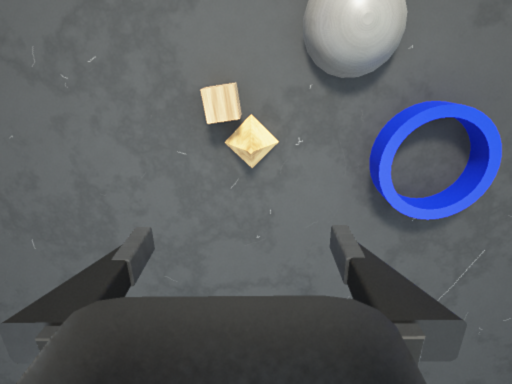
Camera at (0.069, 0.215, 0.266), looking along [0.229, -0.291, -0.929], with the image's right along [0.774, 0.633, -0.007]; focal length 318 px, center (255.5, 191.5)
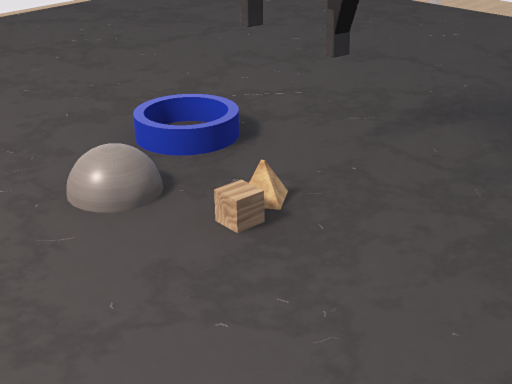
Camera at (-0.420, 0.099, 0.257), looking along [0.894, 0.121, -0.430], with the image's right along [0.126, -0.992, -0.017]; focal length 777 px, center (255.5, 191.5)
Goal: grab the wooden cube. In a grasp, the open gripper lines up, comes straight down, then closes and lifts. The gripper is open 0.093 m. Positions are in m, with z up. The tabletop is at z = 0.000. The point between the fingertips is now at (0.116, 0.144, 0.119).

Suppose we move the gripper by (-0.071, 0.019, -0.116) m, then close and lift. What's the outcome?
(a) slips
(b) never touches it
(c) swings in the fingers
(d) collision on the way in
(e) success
e

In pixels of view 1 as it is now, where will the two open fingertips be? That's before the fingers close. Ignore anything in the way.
(135, 99) and (252, 98)

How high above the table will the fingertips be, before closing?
0.003 m

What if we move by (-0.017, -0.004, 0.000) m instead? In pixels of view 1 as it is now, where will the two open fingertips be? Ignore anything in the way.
(122, 225) and (301, 223)

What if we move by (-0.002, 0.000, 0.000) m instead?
(151, 236) and (328, 235)

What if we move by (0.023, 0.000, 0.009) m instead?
(185, 272) and (366, 270)

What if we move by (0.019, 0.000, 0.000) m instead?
(183, 257) and (355, 256)

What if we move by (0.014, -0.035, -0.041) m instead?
(161, 253) and (296, 252)

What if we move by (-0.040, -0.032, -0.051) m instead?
(100, 199) and (238, 197)

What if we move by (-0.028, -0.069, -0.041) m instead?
(83, 253) and (218, 252)

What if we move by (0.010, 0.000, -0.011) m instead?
(174, 239) and (339, 237)
